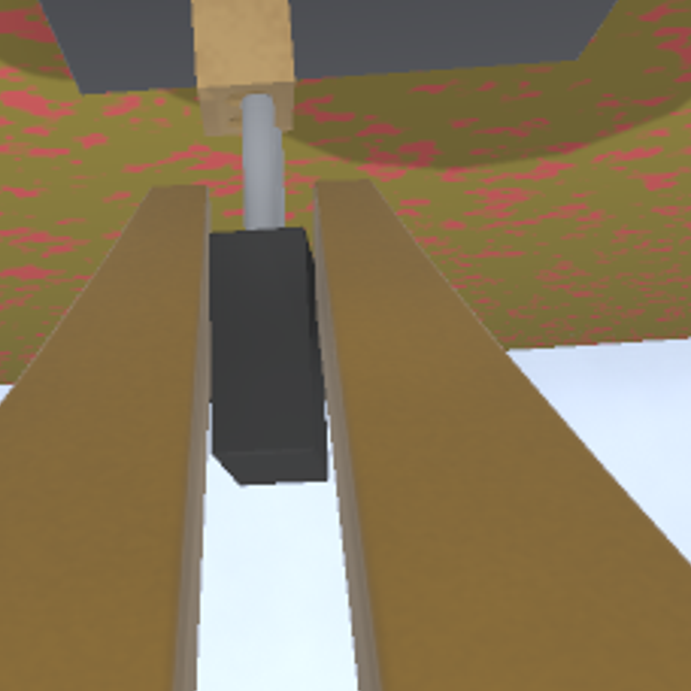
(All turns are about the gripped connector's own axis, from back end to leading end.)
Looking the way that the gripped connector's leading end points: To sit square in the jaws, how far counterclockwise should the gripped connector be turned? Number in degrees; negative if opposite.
-6

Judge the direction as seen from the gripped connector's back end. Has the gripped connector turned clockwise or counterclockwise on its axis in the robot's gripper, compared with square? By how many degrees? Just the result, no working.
6° counterclockwise
